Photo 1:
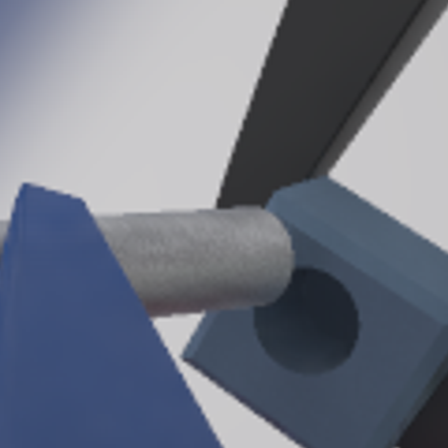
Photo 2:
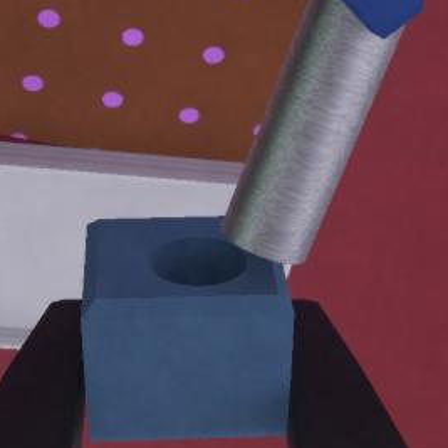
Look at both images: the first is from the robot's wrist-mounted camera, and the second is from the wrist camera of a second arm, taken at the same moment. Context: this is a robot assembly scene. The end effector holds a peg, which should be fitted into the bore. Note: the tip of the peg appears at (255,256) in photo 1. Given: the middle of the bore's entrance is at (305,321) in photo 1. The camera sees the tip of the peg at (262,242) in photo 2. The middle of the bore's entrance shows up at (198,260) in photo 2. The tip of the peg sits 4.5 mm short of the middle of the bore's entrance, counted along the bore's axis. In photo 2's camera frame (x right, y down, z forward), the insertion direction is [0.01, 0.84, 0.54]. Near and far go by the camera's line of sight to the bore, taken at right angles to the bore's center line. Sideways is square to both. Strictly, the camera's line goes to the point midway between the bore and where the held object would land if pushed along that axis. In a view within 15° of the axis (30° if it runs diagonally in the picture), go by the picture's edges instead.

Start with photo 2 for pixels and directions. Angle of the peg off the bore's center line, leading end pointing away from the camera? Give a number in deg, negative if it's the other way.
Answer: -10

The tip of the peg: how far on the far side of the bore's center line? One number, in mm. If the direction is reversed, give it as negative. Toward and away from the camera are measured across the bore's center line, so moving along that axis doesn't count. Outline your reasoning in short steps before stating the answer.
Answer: Photo 2: leading end at (262,242), bore at (198,260)
Photo 1: leading end at (255,256), bore at (305,321)
Let g be the gap along the axis, d the offset away from photo 2's camera, and s the offset to the right in photo 2
s ≈ 7.3 mm
In photo 2 it looks 2.0 mm out along the axis: 0.87 g + 0.49 d - 0.02 s = 2.0
In photo 1 it looks 0.9 mm out along the axis: 0.38 g + 0.86 d + 0.33 s = 0.9
Solving: g = 4.6 mm, d = -3.8 mm
Answer: -3.8

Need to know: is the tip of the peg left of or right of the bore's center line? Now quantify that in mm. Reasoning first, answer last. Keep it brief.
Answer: Leading end at (262,242), bore at (198,260)
Gap along the axis ≈ 4.5 mm
Pushed straight in, it lands at (261,278)
Its miss has a component of 63.6 px right
Scale that way ≈ 8.66 px/mm
Offset = 63.6 / 8.66 = 7.3 mm
Answer: 7.3 mm right

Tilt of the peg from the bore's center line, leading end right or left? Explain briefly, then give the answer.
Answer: Leading end at (262,242)
20 mm back along its center line: (332,73)
If it were straight, that would be at (269,70)
The difference has a component of 65.1 px right
At about 9.67 px/mm, that's 65.1 / 9.67 = 6.7 mm
Its rear end leans asin(6.7 / 20) = 20° that way, so its leading end points left
Answer: left
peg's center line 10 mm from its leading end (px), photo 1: (185,262)
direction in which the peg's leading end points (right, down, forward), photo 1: [0.79, -0.03, 0.62]
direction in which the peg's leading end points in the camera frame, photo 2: [-0.34, 0.86, 0.38]
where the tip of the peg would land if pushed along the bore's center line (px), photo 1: (270,250)
